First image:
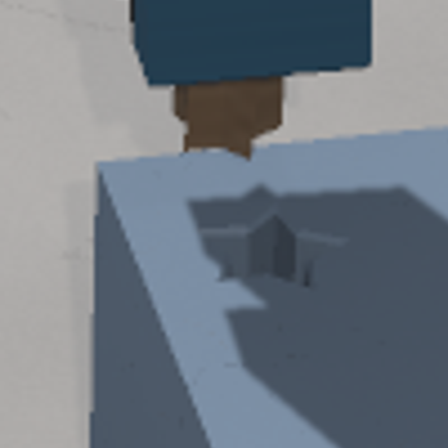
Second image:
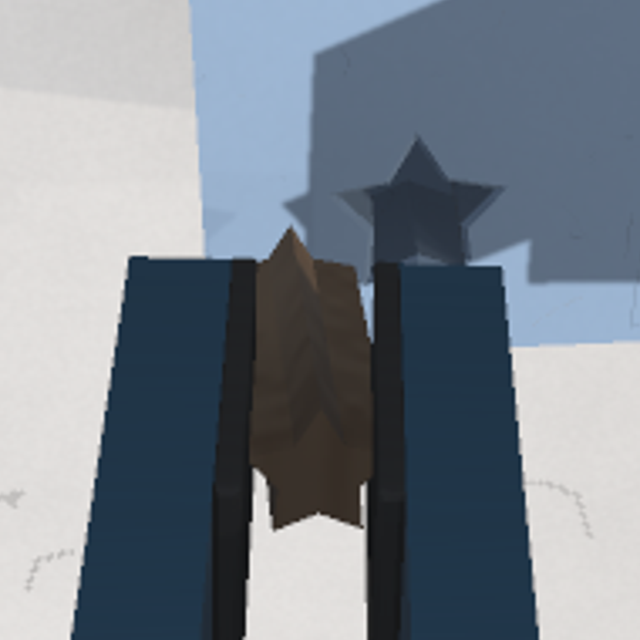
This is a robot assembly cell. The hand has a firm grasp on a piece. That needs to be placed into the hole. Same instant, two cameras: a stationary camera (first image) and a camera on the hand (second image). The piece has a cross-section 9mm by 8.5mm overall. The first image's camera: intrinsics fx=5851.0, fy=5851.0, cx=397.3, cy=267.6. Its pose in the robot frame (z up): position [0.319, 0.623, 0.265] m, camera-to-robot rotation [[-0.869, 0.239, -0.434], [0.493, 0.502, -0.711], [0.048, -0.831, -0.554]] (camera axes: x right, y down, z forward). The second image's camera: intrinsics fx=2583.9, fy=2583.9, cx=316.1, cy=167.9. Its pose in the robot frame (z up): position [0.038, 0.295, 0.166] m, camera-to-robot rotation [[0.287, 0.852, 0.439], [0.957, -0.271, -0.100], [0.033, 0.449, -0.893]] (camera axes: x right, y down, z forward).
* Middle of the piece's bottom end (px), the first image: (223, 129)
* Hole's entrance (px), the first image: (270, 248)
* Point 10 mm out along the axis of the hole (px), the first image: (275, 143)
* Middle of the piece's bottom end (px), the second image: (289, 285)
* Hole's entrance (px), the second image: (417, 217)
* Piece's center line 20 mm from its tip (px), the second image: (312, 435)
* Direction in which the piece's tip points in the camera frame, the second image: [-0.08, -0.42, 0.90]
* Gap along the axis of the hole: 0.0057 m
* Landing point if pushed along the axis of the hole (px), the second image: (287, 246)
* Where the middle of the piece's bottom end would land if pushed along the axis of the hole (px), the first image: (221, 189)
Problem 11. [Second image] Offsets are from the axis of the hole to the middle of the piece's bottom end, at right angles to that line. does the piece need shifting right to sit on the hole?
yes
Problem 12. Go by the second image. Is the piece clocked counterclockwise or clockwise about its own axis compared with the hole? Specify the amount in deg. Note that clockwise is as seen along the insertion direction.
Clockwise, 3°
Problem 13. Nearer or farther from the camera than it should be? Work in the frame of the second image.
farther
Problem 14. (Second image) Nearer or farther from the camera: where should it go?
nearer
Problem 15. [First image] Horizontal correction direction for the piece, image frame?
right
